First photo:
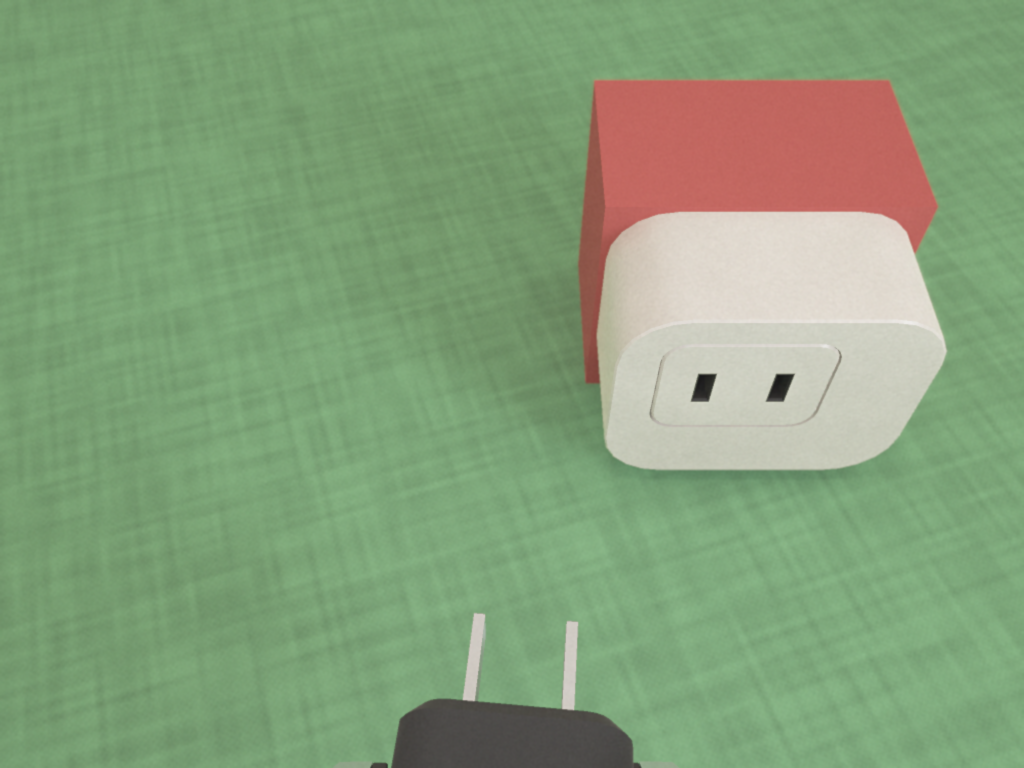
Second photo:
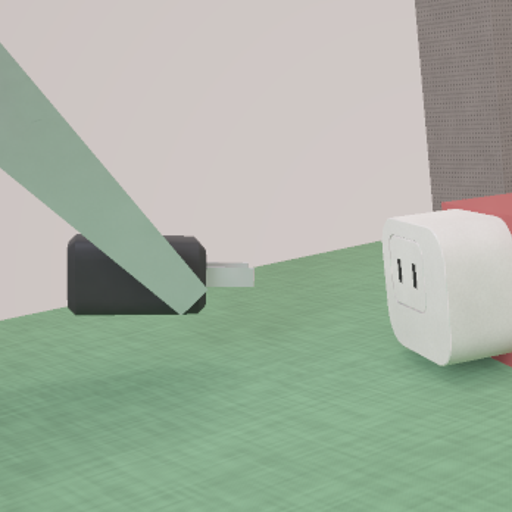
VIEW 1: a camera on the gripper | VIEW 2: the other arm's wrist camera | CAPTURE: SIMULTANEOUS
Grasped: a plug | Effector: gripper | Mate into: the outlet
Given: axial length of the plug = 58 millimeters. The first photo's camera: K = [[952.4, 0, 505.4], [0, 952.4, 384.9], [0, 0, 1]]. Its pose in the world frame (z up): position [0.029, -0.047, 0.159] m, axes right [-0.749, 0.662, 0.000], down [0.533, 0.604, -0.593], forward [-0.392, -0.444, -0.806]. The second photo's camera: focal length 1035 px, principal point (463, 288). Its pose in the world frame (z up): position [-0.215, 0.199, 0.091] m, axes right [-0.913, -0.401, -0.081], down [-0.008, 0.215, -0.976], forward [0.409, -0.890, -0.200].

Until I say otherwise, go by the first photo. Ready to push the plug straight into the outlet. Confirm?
Not yet. Tilt the plug's tail end 4° to the right and 9° further from the camera, pivoting on its tip. Shift the plug 35.8 mm to the right and 6.9 mm further from the camera. Then slide it straight in.
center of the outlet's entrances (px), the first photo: (741, 387)
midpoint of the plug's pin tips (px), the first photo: (525, 627)
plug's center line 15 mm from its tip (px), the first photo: (516, 731)
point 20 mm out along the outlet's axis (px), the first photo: (760, 493)
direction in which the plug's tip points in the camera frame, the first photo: [0.09, -0.71, 0.70]
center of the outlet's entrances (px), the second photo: (407, 273)
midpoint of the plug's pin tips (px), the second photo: (251, 274)
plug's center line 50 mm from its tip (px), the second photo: (93, 274)
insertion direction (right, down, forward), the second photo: [0.90, -0.16, 0.40]
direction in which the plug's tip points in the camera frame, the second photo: [0.94, 0.00, 0.34]
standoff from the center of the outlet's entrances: 42.0 mm
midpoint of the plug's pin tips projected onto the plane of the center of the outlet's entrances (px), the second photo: (368, 256)
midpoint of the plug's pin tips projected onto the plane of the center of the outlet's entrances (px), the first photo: (522, 384)

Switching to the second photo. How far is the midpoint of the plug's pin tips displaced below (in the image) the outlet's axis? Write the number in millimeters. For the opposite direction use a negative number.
-7.6
